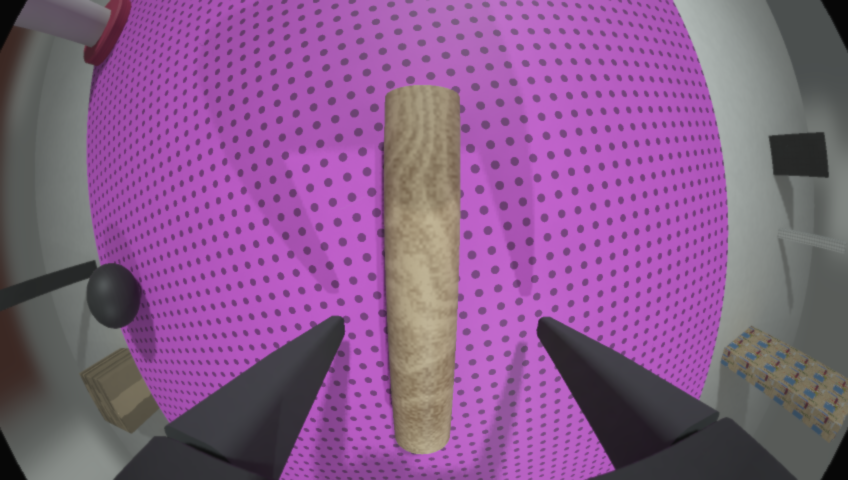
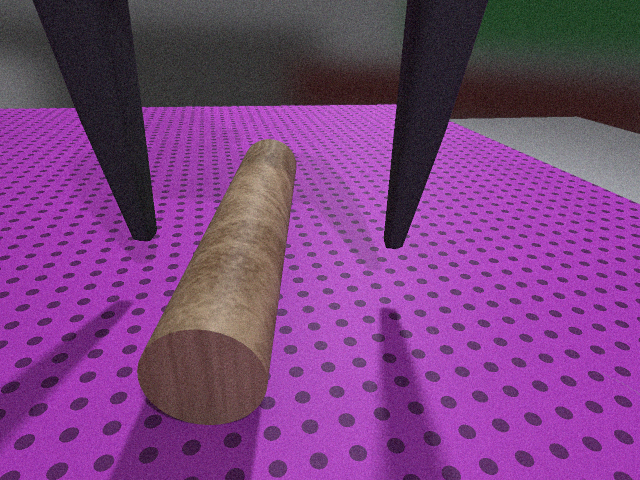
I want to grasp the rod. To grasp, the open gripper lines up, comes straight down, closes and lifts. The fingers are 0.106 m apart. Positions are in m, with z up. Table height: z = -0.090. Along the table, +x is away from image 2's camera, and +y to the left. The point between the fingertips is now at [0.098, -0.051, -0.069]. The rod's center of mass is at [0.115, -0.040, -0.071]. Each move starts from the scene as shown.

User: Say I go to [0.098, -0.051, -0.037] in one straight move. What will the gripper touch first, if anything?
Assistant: Nothing

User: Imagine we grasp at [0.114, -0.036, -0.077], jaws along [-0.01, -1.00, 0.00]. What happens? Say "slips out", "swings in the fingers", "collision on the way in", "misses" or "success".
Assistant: success

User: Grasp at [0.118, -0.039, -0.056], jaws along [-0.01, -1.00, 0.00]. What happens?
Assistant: It slips out of the fingers as they lift.

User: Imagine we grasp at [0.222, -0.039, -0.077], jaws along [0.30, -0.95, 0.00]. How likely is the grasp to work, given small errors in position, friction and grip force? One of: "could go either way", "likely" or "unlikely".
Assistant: unlikely

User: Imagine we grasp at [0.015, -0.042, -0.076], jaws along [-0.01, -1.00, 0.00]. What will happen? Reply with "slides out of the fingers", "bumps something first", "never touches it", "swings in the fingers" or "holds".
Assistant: holds

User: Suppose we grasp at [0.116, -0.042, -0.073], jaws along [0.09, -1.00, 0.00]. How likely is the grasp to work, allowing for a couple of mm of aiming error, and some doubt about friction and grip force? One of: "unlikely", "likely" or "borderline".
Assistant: likely

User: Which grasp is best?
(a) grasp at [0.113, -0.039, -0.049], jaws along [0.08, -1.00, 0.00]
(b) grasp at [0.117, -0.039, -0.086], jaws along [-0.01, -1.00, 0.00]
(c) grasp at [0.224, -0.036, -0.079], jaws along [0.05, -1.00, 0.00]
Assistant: (b)

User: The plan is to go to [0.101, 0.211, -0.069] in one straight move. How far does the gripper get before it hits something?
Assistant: About 0.046 m

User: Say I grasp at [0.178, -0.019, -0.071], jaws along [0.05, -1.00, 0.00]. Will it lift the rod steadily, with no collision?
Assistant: Yes

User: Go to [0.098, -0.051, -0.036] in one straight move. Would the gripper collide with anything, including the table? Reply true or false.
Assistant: false

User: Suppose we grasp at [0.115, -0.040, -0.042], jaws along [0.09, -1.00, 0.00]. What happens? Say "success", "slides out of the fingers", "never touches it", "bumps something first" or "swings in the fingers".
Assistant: never touches it

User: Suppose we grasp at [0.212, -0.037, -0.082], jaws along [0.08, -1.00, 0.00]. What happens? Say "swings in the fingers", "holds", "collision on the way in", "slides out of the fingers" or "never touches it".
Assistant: holds

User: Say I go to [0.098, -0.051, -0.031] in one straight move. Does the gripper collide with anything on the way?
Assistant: No
